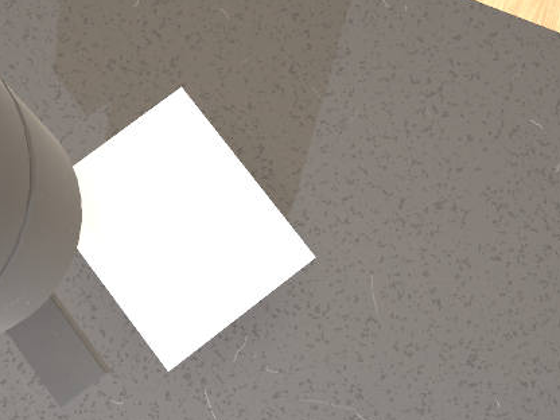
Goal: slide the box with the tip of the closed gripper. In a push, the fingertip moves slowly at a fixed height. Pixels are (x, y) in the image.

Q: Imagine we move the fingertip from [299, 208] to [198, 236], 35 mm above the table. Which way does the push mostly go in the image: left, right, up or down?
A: left

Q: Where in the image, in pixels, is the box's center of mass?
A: [180, 240]

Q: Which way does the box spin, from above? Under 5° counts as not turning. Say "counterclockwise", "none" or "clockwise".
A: none
